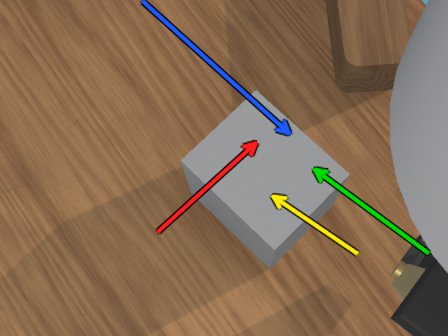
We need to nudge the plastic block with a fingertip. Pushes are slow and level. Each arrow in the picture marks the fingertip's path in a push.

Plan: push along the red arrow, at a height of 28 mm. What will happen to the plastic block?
It slides, and turns clockwise by about 40° (seen from above).
